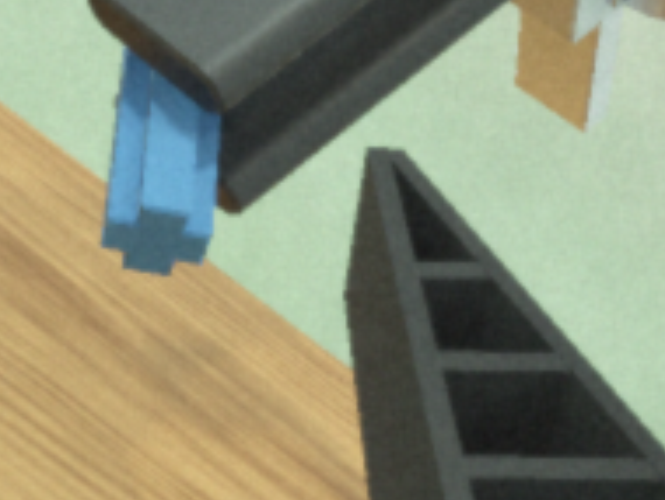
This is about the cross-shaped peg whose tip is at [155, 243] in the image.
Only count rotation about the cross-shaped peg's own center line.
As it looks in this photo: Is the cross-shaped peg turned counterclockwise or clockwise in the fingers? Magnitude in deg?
19 degrees clockwise
